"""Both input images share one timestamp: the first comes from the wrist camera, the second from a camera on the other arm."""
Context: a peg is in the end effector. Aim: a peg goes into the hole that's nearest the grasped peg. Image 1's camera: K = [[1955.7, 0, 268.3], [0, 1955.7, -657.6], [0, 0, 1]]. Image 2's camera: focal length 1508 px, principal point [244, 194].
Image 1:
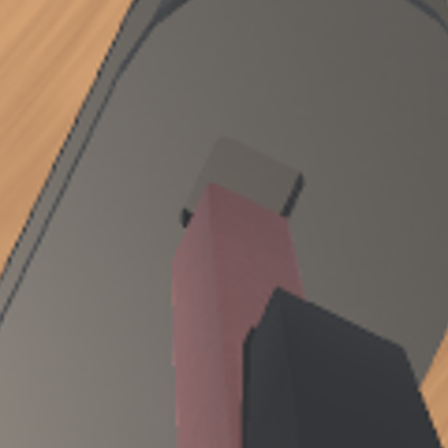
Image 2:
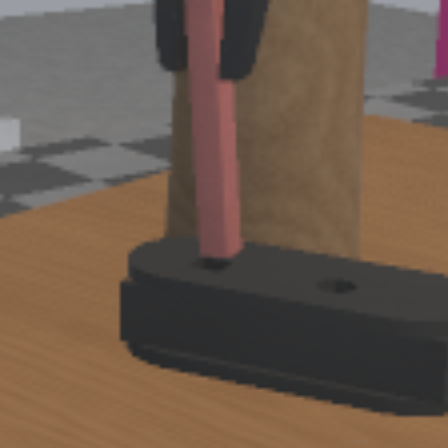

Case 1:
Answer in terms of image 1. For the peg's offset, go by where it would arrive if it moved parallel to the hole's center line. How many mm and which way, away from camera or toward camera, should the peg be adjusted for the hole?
2.1 mm toward the camera.
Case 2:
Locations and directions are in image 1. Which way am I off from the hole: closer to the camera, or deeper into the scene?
Deeper into the scene.
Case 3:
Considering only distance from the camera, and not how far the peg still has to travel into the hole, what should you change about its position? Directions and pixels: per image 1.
Move it closer to the camera
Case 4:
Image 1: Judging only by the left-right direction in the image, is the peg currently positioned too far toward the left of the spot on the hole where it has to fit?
Yes
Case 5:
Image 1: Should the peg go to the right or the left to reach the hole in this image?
The right
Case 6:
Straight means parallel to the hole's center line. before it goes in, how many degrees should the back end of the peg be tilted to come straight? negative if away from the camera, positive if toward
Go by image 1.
-5°
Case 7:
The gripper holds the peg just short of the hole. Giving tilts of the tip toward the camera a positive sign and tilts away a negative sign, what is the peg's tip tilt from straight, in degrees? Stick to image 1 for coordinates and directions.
-5°
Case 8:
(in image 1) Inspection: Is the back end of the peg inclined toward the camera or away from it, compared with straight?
The back end is inclined 5° toward the camera.
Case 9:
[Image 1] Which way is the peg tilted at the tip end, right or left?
Left
